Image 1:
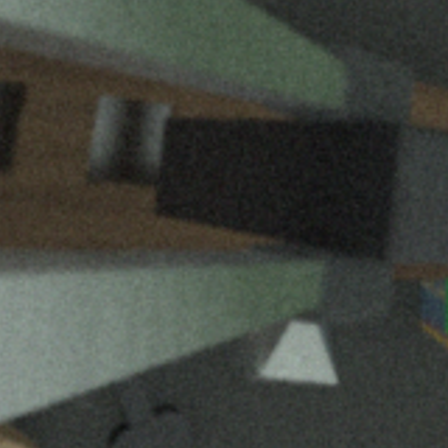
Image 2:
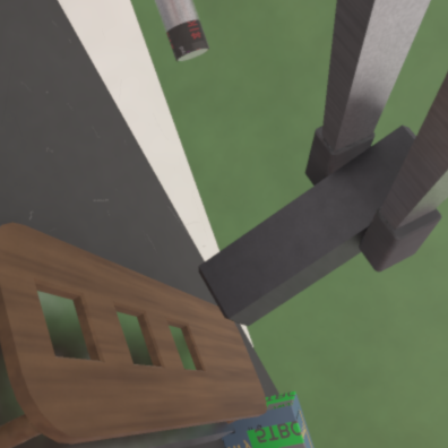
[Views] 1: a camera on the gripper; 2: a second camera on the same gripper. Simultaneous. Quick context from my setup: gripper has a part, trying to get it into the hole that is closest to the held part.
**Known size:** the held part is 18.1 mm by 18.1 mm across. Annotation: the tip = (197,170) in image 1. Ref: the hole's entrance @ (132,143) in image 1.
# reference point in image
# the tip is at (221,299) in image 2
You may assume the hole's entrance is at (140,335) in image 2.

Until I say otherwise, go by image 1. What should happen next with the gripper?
Swing the part's tail end 7 degrees down in the image, pivoting on its tip. Shift the part 2.0 mm towards the camera. Then push it straight in.
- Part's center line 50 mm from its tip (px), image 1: (359,188)
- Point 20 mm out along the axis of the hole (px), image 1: (172,160)
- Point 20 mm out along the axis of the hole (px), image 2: (196,307)
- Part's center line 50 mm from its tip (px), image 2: (366,201)
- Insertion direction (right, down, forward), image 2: [-0.87, 0.45, 0.21]
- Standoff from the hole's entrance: 27.3 mm
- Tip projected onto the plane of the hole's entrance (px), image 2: (143,338)
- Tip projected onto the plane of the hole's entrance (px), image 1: (140,147)
